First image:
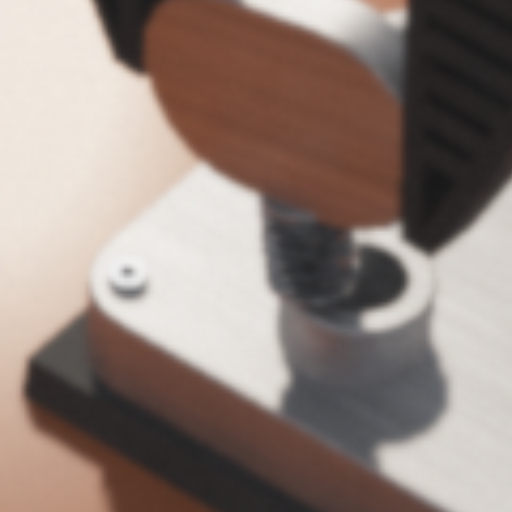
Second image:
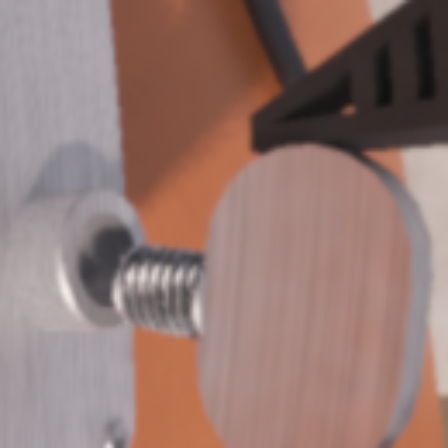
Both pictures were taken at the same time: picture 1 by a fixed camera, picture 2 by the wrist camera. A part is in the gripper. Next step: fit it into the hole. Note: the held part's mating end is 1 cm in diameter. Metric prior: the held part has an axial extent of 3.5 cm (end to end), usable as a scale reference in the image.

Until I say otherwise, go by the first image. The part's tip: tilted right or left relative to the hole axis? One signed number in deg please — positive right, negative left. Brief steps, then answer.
Tip at [311, 278]
30 mm back along its center line: [291, 41]
If it were straight, that would be at [331, 58]
The difference has a component of 41.6 px left
At about 10.18 px/mm, that's 41.6 / 10.18 = 4.1 mm
Its tail end leans asin(4.1 / 30) = 8° that way, so its tip points right
So: 8
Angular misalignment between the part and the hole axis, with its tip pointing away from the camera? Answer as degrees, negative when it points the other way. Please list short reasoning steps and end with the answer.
Tip at [311, 278]
30 mm back along its center line: [291, 41]
If it were straight, that would be at [331, 58]
The difference has a component of 15.3 px farther from the camera
At about 6.55 px/mm, that's 15.3 / 6.55 = 2.3 mm
Its tail end leans asin(2.3 / 30) = 4° that way, so its tip points closer to the camera
So: -4
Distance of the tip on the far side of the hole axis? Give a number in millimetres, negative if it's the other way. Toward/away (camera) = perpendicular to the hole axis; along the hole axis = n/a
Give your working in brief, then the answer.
The first image: tip at [311, 278], hole at [358, 276]
The second image: tip at [137, 284], hole at [107, 259]
Let g be the gap along the axis, d the offset away from the first image's camera, and s the offset to the right in the first image
s ≈ -4.8 mm
In the first image it looks -0.7 mm out along the axis: 0.72 g + 0.69 d + 0.01 s = -0.7
In the second image it looks 3.3 mm out along the axis: 0.78 g - 0.53 d - 0.34 s = 3.3
Solving: g = 0.9 mm, d = -1.9 mm
So: -1.9
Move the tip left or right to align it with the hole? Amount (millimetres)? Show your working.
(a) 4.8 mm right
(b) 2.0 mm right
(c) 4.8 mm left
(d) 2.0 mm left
Tip at [311, 278], hole at [358, 276]
Gap along the axis ≈ 0.9 mm
Pushed straight in, it lands at [310, 284]
Its miss has a component of 46.7 px left
Scale that way ≈ 9.65 px/mm
Offset = 46.7 / 9.65 = 4.8 mm
So: a
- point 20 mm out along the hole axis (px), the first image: [373, 132]
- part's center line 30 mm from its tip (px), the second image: [370, 326]
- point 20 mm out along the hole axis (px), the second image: [258, 252]
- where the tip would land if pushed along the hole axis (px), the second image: [131, 284]
